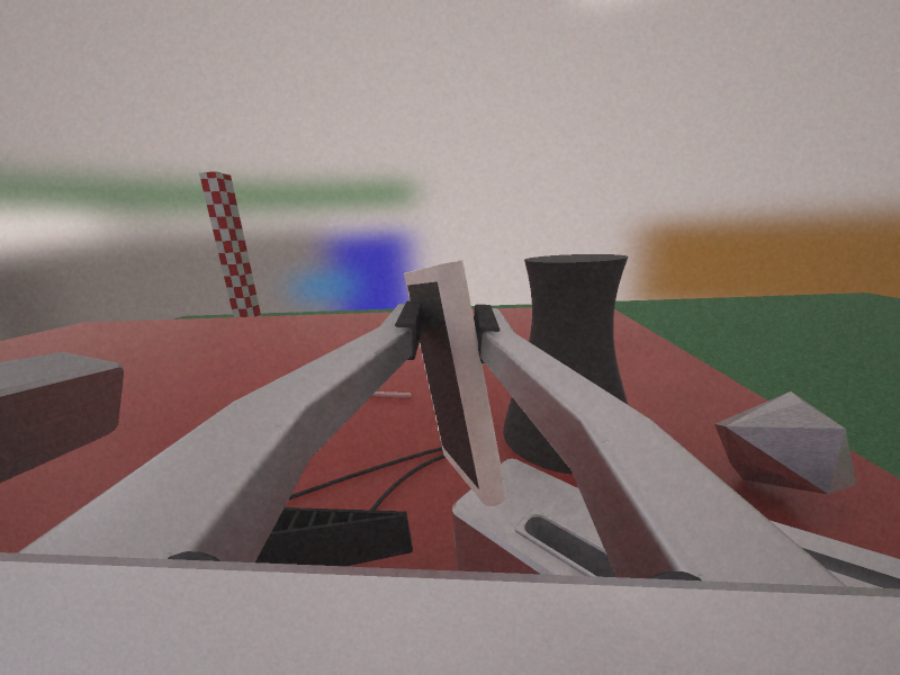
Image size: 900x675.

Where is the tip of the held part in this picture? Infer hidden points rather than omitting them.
(471, 472)
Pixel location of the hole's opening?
(584, 552)
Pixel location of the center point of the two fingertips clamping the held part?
(447, 318)
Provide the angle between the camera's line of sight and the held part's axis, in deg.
58°
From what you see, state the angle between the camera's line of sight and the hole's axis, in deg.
43°
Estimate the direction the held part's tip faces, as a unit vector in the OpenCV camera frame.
[0.19, 0.96, 0.19]
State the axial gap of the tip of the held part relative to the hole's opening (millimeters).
23.8 mm
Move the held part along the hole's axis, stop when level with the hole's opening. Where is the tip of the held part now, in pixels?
(473, 519)
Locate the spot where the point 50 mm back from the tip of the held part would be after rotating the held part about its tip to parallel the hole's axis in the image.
(466, 358)
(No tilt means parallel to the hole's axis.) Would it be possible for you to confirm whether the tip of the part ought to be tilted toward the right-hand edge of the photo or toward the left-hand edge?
It ought to be tilted toward the left-hand edge.
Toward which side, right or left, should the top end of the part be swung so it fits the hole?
right
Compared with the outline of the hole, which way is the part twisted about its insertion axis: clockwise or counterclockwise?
It's twisted clockwise.
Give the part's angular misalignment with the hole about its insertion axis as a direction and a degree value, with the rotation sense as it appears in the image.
clockwise 24 deg
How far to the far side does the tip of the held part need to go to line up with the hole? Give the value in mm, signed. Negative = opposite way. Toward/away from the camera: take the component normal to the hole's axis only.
-9.5
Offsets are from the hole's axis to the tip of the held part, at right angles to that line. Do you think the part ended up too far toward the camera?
No
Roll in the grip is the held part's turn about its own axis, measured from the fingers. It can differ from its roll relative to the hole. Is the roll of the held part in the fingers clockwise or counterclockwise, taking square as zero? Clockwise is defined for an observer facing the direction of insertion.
counterclockwise
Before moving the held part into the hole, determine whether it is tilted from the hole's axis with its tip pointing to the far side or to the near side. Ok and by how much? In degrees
near side, 4°
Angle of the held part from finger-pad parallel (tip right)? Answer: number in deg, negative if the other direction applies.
14
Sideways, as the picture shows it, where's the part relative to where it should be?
Too far left
